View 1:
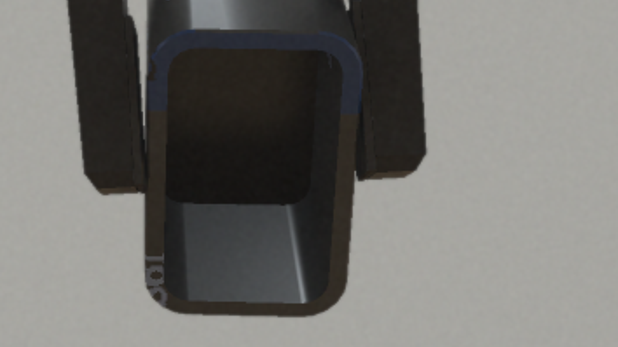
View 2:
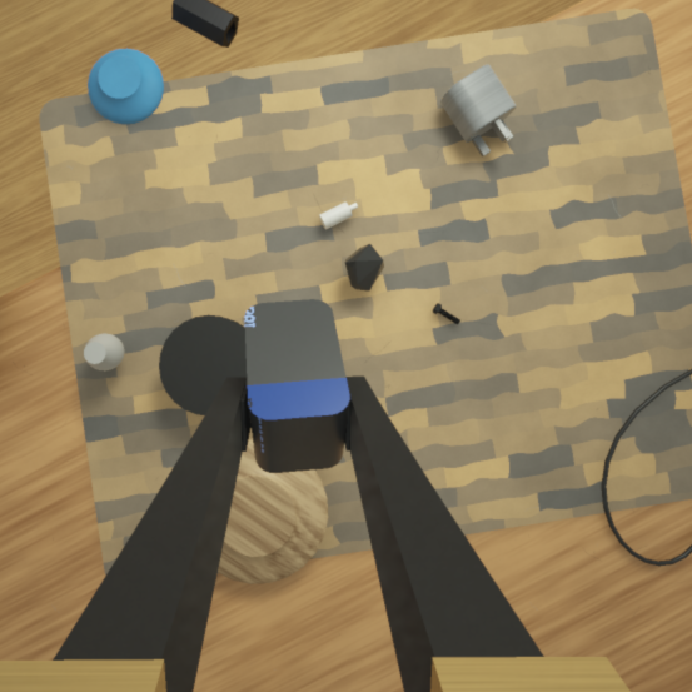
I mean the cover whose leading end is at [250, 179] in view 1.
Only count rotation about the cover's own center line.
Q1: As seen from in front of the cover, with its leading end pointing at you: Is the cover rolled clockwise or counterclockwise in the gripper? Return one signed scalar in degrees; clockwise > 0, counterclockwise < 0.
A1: 5
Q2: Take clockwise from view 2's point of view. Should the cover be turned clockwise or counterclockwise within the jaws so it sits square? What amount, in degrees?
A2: 5° clockwise
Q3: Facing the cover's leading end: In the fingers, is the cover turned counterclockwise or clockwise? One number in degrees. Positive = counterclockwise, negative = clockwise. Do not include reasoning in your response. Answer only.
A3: -5
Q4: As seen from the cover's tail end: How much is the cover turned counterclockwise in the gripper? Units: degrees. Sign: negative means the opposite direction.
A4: 5
